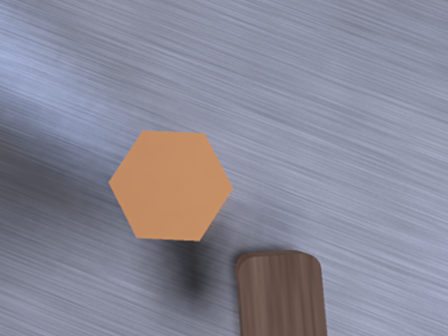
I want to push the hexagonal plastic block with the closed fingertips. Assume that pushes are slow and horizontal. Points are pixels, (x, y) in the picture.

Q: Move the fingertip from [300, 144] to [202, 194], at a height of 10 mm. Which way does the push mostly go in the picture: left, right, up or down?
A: left

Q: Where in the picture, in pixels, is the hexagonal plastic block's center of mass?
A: [173, 187]

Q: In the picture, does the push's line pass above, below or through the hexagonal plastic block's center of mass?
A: Below it

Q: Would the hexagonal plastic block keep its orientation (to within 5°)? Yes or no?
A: No
